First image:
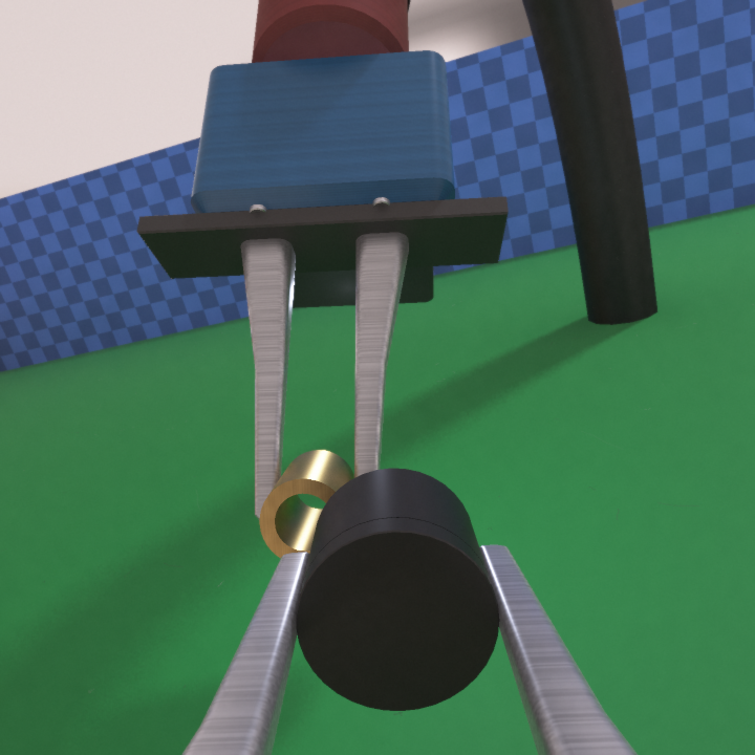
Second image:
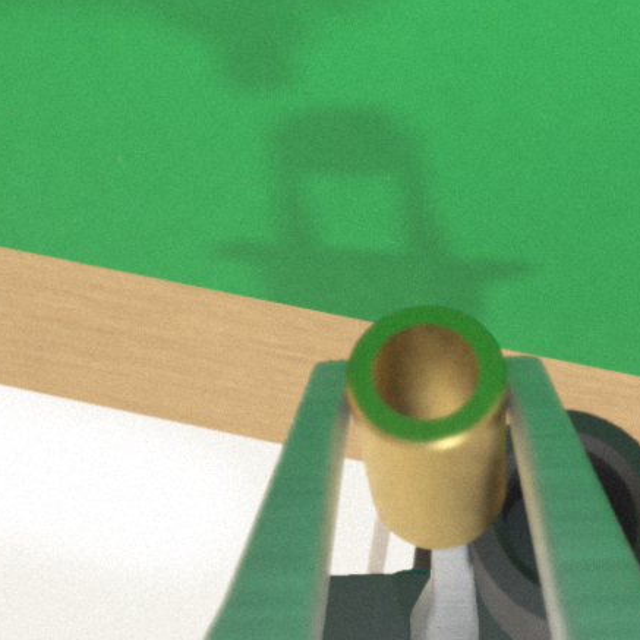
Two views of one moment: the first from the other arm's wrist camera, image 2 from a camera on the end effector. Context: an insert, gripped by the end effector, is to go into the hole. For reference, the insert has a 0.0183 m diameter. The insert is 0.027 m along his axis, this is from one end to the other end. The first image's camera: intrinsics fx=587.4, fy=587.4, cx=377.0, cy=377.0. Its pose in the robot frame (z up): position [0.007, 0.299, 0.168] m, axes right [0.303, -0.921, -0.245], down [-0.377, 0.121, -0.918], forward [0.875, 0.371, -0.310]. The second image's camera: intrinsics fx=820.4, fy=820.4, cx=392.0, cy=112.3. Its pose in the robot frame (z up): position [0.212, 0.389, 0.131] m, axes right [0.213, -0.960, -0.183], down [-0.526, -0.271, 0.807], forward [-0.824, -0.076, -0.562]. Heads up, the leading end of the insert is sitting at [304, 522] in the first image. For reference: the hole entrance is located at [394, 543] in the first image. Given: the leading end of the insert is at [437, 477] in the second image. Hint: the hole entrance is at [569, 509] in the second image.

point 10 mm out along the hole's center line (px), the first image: [393, 519]
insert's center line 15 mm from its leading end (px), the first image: [313, 499]
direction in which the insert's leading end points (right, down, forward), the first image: [-0.02, 0.10, -0.99]
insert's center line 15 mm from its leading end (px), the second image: [430, 421]
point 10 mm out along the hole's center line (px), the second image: [574, 485]
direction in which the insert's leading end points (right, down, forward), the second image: [0.09, 0.75, 0.65]
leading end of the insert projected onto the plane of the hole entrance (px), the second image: [442, 506]
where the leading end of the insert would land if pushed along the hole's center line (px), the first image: [295, 552]

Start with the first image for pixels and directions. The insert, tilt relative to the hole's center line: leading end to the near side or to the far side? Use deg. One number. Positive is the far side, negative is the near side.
-6

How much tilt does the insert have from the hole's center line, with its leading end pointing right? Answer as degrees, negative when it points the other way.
-2

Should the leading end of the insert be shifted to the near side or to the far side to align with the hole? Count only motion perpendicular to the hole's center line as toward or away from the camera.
near side

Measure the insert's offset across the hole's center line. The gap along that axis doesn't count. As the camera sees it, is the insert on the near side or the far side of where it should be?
the far side
